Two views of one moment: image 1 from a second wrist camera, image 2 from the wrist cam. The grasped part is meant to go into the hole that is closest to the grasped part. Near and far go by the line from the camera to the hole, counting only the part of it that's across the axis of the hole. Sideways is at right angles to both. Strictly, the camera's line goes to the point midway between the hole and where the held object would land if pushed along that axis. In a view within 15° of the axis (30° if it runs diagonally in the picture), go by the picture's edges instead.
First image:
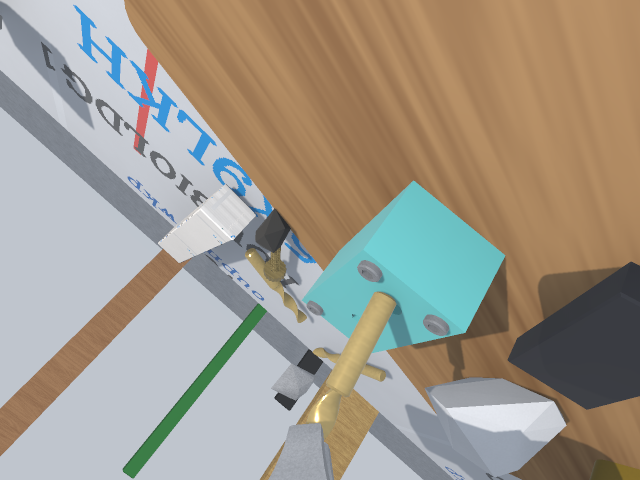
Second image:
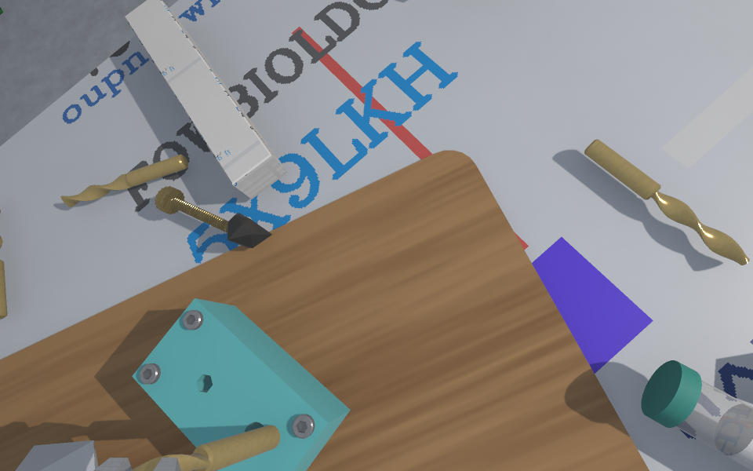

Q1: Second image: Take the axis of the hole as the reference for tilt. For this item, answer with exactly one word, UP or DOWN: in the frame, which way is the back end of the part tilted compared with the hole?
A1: UP
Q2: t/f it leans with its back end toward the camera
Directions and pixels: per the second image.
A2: false
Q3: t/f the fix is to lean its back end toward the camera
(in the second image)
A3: true
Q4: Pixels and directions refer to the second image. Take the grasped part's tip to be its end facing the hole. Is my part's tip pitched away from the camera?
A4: No.
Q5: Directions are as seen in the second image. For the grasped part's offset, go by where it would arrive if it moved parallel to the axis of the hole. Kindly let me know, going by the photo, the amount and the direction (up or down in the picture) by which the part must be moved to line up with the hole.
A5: Up, 2 mm
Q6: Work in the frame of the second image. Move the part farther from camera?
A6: Yes
